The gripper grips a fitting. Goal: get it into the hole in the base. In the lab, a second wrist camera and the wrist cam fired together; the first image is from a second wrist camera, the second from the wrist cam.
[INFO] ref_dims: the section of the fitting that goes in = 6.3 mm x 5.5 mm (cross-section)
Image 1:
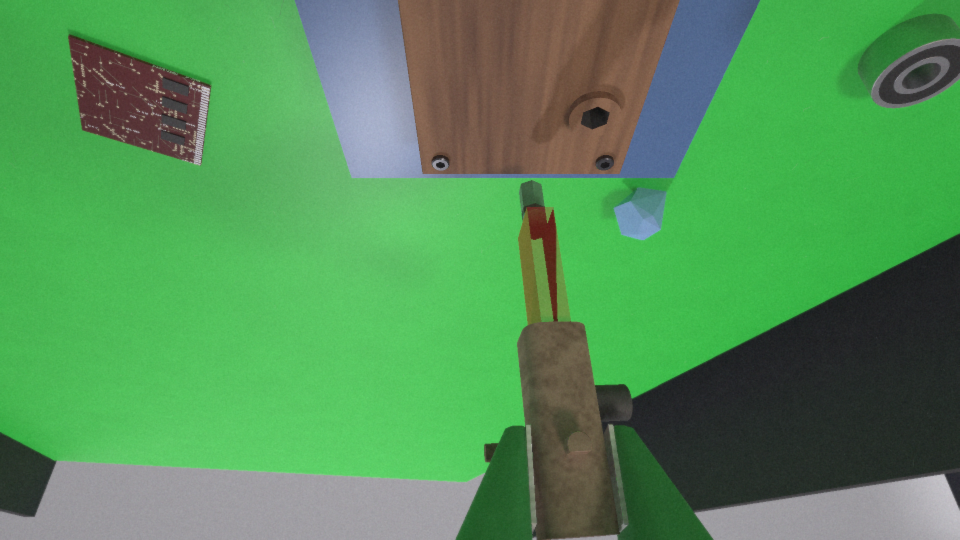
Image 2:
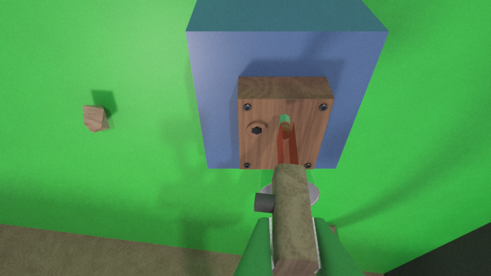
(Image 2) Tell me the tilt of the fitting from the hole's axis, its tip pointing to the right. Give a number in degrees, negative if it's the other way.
3
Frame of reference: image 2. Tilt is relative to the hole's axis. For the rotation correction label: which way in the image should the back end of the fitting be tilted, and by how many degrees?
Right, 3°
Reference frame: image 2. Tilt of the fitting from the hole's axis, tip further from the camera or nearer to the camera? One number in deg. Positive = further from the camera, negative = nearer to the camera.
3
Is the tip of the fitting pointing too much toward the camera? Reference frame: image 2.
No
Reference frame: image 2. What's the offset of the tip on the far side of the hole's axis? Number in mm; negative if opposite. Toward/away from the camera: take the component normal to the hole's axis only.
-14.7
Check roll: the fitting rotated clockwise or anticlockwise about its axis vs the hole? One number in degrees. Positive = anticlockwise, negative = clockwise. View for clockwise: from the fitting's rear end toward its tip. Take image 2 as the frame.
-5
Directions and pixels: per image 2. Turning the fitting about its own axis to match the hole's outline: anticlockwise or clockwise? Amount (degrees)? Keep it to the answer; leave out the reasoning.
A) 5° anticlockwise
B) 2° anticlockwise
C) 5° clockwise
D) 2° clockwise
A
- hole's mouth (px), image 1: (595, 118)
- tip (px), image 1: (529, 187)
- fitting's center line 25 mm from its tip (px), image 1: (541, 271)
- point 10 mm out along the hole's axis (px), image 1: (599, 149)
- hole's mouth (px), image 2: (256, 130)
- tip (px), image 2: (284, 117)
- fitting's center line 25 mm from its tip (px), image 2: (286, 149)
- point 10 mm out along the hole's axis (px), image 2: (257, 142)
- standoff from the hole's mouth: 7.3 mm
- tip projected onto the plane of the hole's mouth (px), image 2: (282, 109)
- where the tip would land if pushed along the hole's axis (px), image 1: (528, 165)
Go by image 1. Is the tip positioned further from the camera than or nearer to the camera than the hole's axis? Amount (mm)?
13.5 mm further
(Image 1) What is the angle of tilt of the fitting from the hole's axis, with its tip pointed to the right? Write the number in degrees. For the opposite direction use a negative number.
-3
